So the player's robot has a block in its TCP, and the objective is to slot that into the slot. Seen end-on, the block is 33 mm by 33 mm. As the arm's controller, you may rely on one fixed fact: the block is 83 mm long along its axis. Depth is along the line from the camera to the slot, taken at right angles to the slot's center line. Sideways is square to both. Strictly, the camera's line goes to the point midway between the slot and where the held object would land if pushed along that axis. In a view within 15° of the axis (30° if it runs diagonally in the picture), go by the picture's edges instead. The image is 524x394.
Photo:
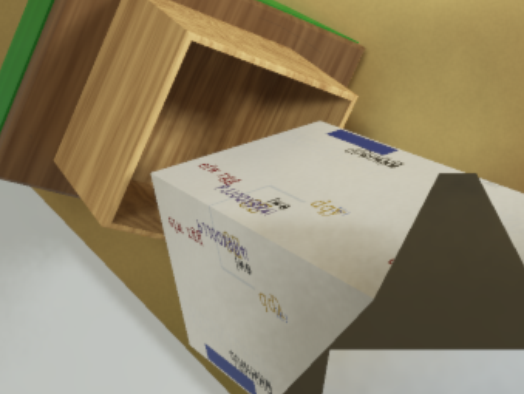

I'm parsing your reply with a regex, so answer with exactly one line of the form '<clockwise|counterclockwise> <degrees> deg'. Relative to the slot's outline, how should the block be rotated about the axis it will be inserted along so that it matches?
clockwise 32 deg
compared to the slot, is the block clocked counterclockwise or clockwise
counterclockwise
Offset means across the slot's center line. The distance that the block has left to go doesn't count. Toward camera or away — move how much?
8.1 mm toward the camera.
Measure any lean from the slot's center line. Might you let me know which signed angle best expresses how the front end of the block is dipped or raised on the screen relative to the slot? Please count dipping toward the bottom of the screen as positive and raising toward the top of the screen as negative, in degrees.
+9°
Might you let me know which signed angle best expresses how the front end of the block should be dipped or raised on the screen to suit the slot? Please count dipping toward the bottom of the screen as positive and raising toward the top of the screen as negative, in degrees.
-9°
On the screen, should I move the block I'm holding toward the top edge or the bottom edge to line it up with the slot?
top
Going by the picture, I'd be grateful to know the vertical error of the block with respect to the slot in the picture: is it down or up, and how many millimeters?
Down, 6.9 mm
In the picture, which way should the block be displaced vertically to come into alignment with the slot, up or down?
Up
